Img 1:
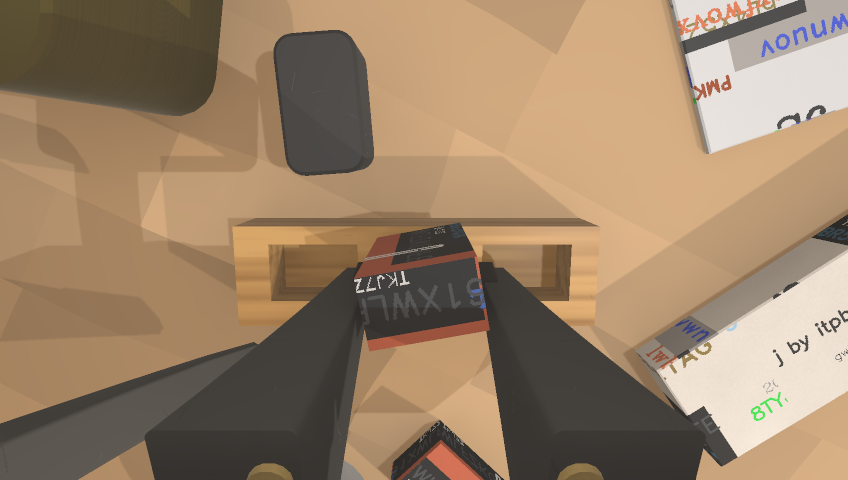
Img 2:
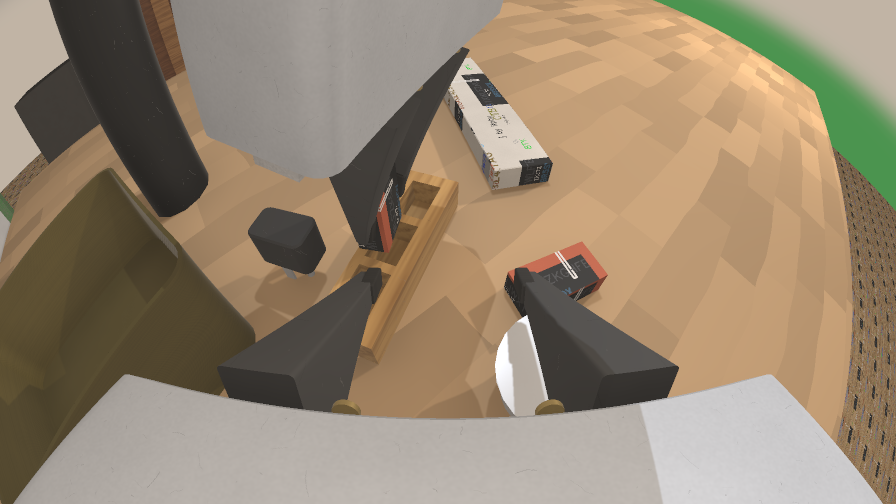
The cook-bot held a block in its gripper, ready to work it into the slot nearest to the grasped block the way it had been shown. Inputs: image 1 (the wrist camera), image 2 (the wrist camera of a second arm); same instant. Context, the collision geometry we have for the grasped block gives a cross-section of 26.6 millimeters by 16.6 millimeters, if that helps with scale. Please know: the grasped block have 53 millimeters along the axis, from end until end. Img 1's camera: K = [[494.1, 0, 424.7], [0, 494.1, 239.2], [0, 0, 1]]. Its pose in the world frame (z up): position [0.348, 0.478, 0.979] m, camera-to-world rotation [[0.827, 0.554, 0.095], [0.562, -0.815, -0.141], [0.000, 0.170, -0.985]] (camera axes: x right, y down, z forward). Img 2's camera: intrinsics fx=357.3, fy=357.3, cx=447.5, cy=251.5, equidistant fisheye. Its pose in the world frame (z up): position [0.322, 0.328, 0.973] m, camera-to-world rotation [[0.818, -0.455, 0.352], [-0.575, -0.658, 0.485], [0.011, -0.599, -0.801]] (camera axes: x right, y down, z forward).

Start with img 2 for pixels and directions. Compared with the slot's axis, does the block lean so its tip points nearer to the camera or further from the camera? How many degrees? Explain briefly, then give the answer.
If it were straight, the block would be seen about 41° from end-on
It's seen about 41° from end-on
Its rear end leans 41 - 41 = 0°
=> 0 deg

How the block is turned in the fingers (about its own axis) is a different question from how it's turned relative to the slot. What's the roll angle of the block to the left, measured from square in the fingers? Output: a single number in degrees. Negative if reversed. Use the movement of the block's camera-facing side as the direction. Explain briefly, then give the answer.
Across its tip, its midline runs from [367, 229] to [395, 233]
Square in the fingers, that would run from [368, 227] to [394, 235]
So it's rolled about 10° to the right
=> -10

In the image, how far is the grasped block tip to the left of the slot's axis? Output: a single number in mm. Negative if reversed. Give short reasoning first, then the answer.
Tip at [381, 231], slot at [391, 240]
Gap along the axis ≈ 3.8 mm
Pushed straight in, it lands at [382, 236]
Its miss has a component of 8.8 px to the left
Scale that way ≈ 1.79 px/mm
Offset = 8.8 / 1.79 = 4.9 mm
=> 4.9

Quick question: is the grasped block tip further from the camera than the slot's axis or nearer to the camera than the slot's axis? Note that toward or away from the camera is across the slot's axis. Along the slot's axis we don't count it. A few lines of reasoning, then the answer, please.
Img 2: tip at [381, 231], slot at [391, 240]
Img 1: tip at [423, 255], slot at [420, 273]
Let g be the gap along the axis, d the offset away from img 2's camera, and s the offset to the right in img 2
s ≈ -4.9 mm
In img 2 it looks 6.0 mm out along the axis: 0.63 g + 0.77 d + 0.02 s = 6.0
In img 1 it looks -5.7 mm out along the axis: 0.24 g - 0.6 d + 0.77 s = -5.7
Solving: g = 3.9 mm, d = 4.8 mm
=> further

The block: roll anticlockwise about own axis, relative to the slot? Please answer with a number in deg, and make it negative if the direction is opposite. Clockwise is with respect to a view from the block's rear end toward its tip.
10
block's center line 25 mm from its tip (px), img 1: [422, 273]
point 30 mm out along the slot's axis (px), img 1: [418, 299]
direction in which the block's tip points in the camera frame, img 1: [0.00, -0.17, 0.99]
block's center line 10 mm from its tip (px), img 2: [378, 219]
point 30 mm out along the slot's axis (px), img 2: [385, 202]
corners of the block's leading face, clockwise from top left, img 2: [374, 212], [401, 216], [388, 252], [359, 248]
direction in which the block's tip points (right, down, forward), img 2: [-0.01, 0.60, 0.80]
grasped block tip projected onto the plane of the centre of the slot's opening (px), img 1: [423, 252]
